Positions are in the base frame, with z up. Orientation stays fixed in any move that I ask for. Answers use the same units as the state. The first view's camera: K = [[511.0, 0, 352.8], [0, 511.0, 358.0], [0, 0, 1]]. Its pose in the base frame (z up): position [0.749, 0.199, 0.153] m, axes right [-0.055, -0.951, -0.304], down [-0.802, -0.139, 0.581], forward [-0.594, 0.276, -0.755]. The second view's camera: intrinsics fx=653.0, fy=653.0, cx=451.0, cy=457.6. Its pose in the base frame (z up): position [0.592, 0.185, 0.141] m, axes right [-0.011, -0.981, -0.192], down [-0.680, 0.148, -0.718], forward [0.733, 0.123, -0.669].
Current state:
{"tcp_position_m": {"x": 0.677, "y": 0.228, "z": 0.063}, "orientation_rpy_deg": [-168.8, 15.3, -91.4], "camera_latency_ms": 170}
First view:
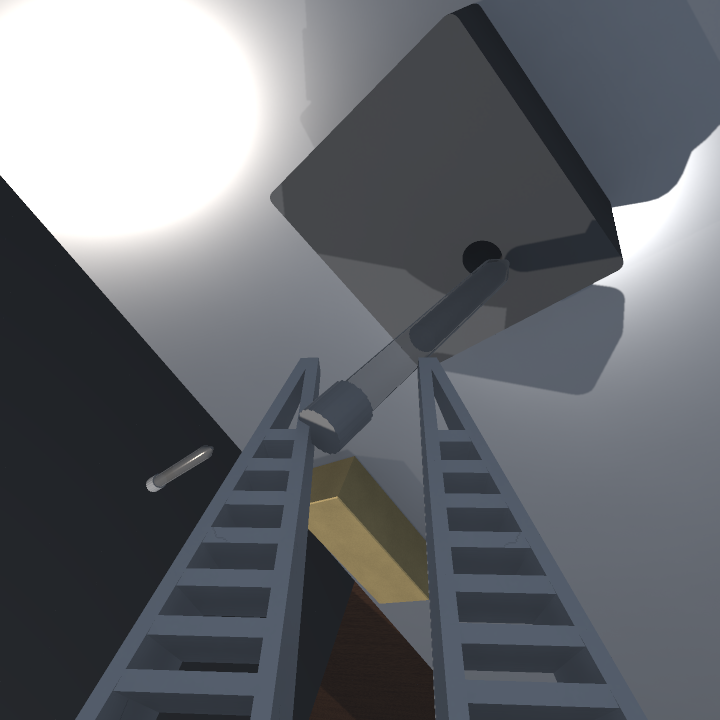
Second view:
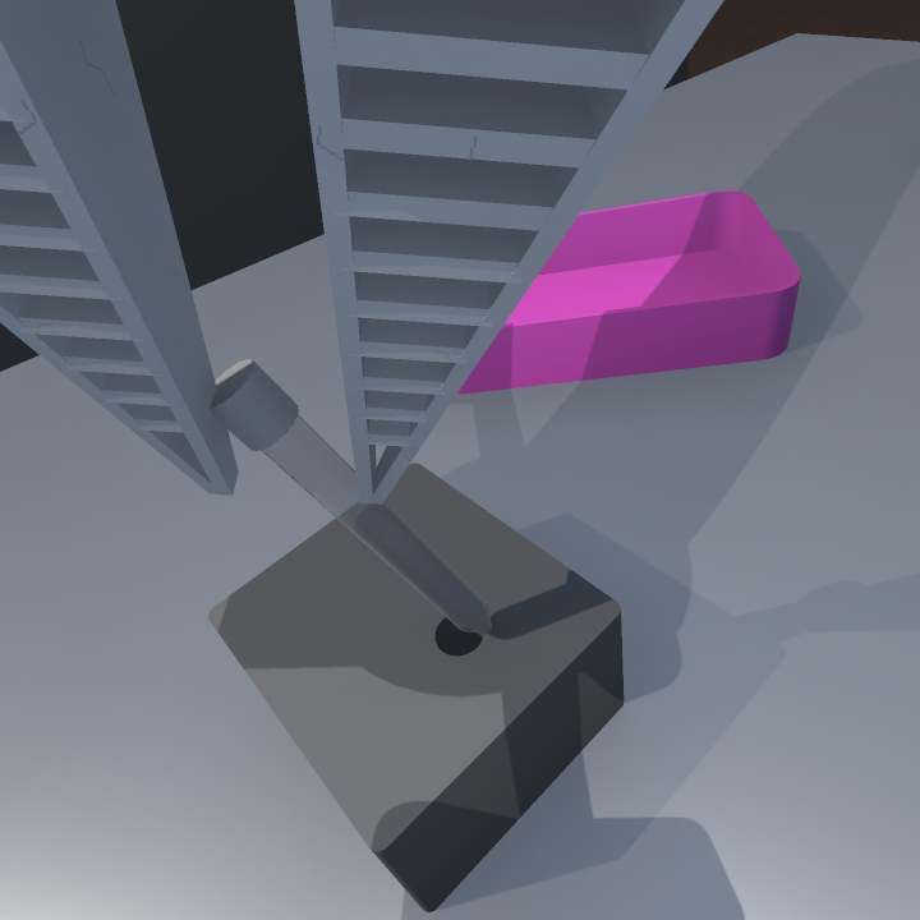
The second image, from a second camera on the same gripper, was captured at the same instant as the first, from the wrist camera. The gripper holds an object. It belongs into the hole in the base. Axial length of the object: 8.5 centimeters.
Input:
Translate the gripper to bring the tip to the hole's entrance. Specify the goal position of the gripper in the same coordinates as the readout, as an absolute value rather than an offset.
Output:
{"x": 0.677, "y": 0.235, "z": 0.062}
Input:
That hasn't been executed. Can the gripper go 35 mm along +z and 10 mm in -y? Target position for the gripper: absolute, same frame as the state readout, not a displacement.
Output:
{"x": 0.677, "y": 0.218, "z": 0.098}
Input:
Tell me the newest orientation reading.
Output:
[-168.8, 15.3, -91.4]
